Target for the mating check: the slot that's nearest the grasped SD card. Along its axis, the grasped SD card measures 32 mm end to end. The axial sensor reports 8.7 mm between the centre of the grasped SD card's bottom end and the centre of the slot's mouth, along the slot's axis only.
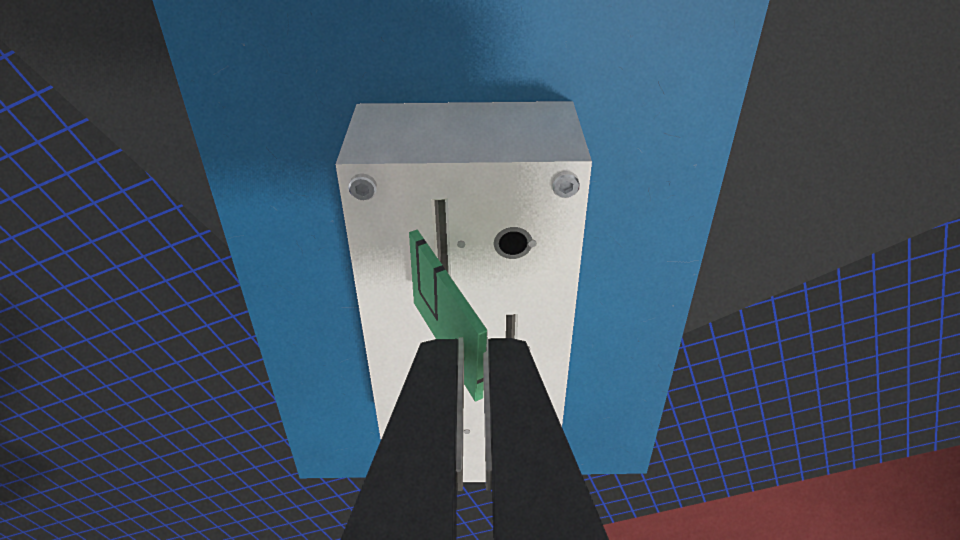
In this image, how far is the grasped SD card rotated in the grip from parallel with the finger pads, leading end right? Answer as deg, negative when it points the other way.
-28

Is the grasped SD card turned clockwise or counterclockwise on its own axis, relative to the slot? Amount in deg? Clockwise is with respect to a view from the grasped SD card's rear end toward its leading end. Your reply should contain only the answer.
0°

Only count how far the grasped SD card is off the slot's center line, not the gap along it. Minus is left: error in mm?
-5.9 mm

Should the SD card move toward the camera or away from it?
toward

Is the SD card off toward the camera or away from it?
away

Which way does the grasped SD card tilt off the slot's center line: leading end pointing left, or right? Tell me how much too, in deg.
left, 29°

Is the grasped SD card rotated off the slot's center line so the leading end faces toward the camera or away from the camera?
toward
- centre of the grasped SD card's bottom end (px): [415, 267]
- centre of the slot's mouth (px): [441, 244]
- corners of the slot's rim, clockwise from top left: [434, 201], [445, 201], [448, 282], [439, 283]
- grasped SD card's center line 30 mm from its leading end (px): [476, 361]
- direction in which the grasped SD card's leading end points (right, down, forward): [-0.48, -0.65, 0.59]
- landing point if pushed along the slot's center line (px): [417, 246]
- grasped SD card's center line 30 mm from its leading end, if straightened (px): [404, 361]
